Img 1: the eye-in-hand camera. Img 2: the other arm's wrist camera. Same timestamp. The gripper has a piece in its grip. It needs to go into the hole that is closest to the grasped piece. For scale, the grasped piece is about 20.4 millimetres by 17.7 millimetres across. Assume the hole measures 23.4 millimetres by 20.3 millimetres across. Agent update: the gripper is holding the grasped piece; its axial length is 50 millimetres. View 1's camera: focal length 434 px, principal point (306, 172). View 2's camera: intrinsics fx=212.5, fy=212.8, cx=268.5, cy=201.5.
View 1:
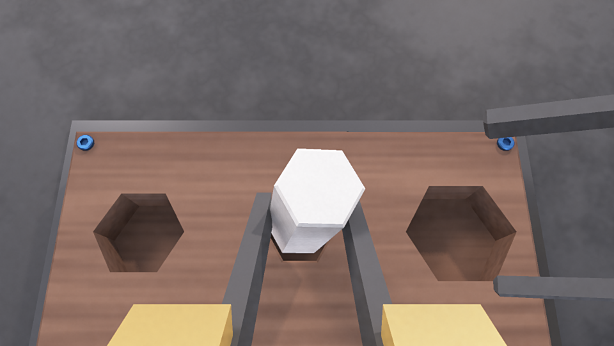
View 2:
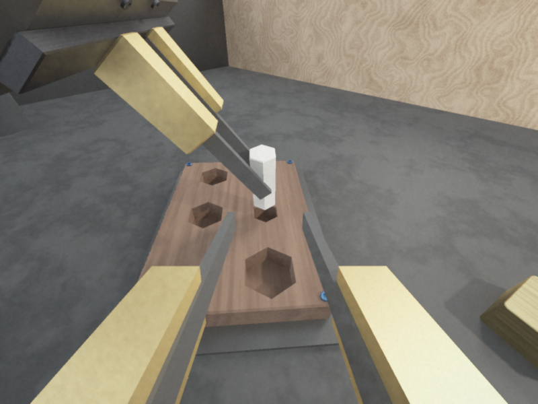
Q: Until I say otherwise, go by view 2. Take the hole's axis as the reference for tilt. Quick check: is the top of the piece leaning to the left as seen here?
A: Yes.
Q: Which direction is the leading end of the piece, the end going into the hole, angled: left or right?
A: right
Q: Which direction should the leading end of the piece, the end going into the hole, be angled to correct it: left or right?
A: left
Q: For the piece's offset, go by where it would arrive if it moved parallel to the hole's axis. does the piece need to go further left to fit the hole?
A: no
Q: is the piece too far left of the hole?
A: yes
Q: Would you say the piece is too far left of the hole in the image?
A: Yes
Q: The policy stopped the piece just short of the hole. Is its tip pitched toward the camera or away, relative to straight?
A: Its tip is pitched away from the camera.
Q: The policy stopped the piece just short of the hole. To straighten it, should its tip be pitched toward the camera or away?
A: Its tip should be pitched toward the camera.
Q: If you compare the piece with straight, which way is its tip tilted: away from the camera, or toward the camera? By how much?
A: Away from the camera, 6.9 degrees
